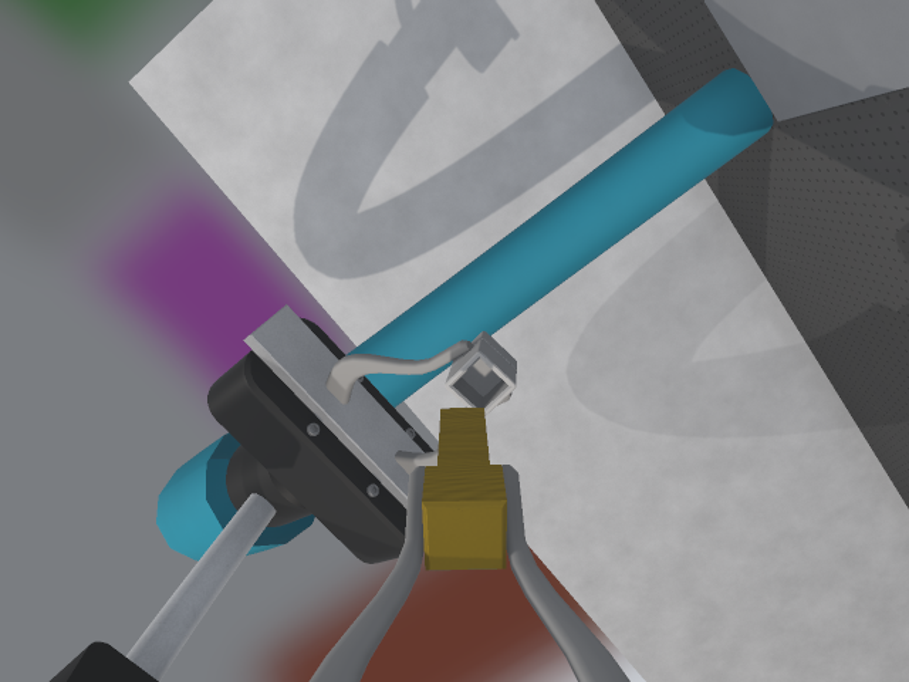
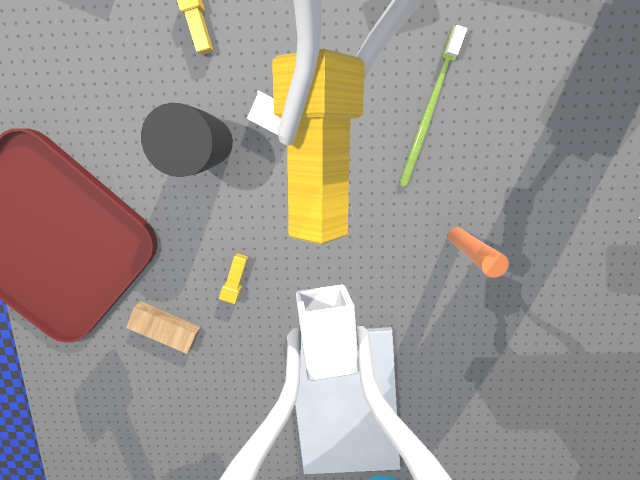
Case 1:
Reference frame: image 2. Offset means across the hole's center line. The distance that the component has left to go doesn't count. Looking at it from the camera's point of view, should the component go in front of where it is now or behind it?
behind
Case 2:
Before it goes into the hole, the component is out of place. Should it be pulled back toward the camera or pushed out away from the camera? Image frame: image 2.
Pushed out
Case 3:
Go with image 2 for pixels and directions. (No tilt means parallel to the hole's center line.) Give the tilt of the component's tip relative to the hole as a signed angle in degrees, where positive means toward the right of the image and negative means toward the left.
-6°
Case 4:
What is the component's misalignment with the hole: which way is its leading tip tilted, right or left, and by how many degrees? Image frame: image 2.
Left, 6 degrees
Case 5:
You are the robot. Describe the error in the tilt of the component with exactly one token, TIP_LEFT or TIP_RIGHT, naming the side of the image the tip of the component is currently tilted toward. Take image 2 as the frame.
TIP_LEFT
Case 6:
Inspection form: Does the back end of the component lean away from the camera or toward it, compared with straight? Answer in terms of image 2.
The back end leans 3° away from the camera.
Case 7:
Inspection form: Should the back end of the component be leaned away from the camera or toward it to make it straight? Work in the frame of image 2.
The back end should be leaned 3° toward the camera.
